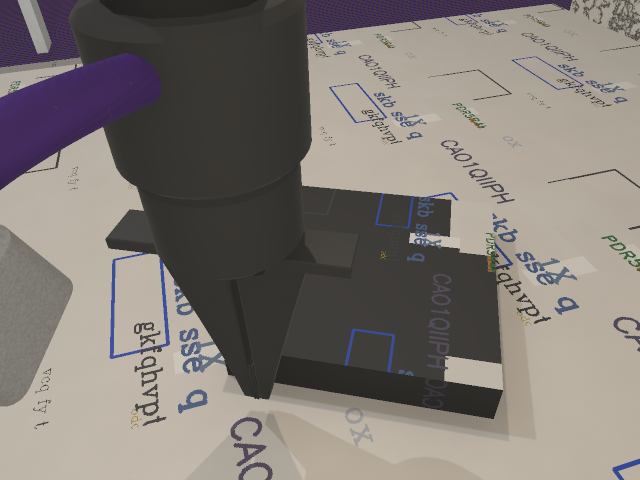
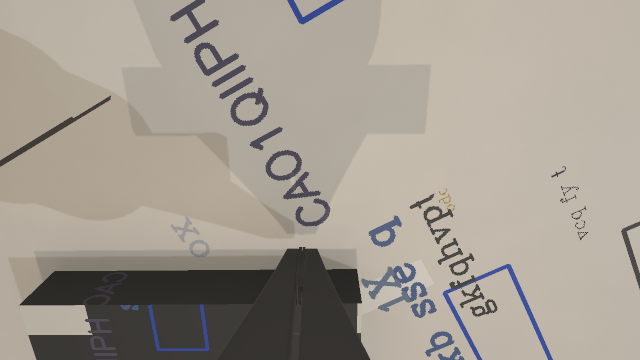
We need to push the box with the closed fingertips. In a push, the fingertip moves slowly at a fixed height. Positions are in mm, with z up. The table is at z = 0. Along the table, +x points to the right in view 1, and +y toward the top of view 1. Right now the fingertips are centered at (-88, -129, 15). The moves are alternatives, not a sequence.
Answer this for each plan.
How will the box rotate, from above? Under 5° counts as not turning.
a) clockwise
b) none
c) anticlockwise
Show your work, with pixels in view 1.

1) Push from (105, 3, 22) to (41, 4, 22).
Center of mass: (374, 279)
Path: (543, 222) to (453, 223)
Looking along the push, its line passes 47 mm right of the center of mass.
Pushing on the right turns it counterclockwise.
Answer: c

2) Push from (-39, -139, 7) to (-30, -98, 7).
Center of mass: (374, 279)
Path: (349, 415) to (361, 352)
The line of the push goes through the center of mass.
That leaves almost no lever to turn it.
Answer: b
